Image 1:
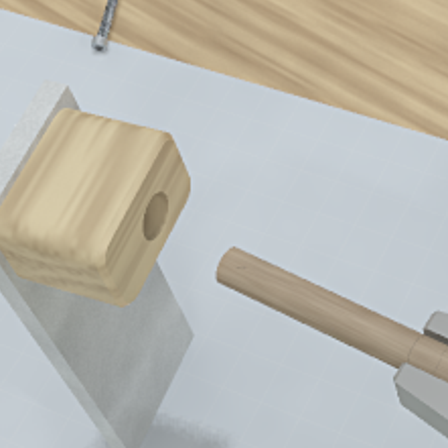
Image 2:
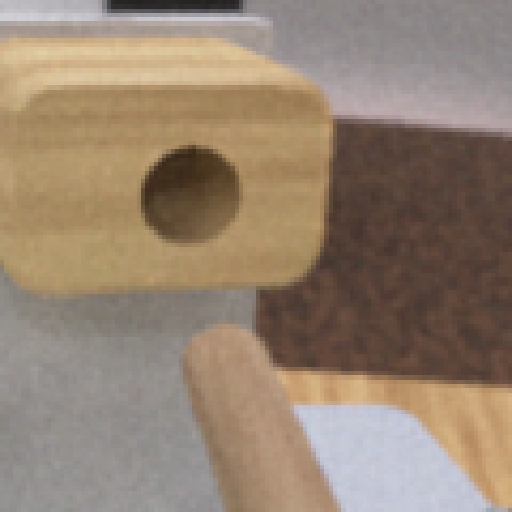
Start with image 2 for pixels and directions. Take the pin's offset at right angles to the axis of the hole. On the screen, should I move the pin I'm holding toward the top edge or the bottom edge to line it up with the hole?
top

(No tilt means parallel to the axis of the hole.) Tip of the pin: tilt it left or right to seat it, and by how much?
Left by 10°
